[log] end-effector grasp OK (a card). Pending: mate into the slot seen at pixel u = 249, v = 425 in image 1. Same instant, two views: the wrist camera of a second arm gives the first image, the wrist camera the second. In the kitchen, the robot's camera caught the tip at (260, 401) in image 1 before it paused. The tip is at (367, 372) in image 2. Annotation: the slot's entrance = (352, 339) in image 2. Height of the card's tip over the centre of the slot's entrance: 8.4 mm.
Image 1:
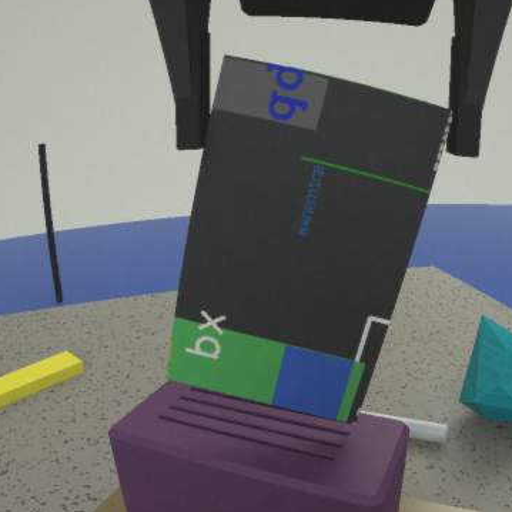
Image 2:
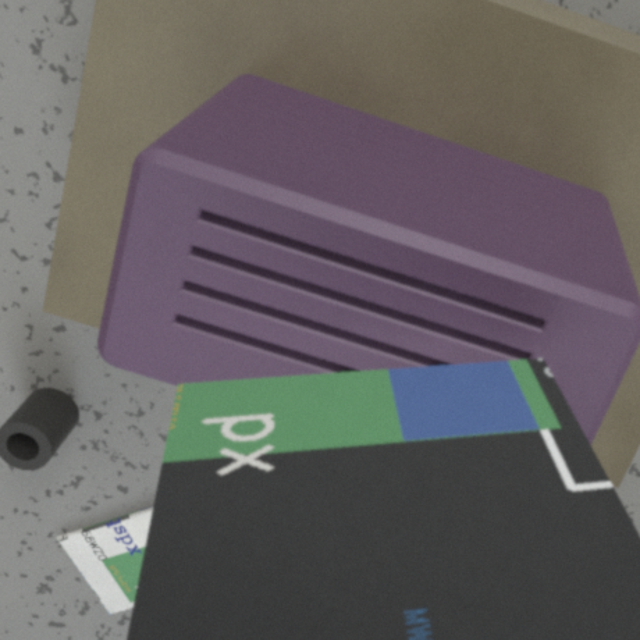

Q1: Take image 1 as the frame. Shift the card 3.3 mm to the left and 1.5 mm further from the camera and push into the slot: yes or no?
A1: No. Swing the card's rear end 13 degrees to the left, pivoting on its tip. Turn it 17 degrees clockwise, as seen from its rear end. Then make that move, and guide it straight in.
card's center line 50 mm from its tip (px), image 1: (302, 225)
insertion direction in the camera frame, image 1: [-0.02, 0.89, 0.45]
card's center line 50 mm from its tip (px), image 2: (412, 631)
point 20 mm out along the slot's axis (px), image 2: (330, 409)
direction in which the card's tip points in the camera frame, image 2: [-0.19, -0.37, 0.91]
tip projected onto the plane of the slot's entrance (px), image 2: (374, 344)
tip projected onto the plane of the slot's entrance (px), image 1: (261, 427)
